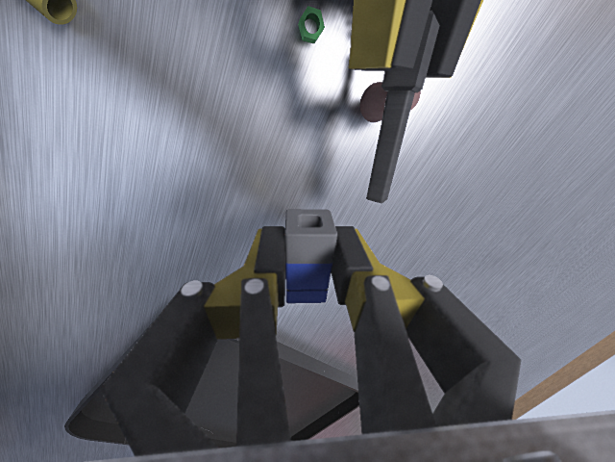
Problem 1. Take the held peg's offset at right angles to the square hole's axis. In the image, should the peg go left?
Yes
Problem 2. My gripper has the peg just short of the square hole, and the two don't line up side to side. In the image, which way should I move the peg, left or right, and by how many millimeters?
Left, 24.7 mm
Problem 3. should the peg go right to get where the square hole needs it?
no
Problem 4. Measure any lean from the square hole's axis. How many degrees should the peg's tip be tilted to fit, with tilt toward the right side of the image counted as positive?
-2°
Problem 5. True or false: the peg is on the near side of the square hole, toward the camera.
False
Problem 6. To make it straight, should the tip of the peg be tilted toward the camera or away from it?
The tip should be tilted 4° away from the camera.
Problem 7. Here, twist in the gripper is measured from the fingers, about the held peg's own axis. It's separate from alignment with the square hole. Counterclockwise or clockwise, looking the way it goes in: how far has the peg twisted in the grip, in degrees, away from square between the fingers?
counterclockwise, 21 degrees
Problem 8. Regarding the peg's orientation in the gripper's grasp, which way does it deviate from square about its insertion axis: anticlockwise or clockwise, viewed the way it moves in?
Anticlockwise
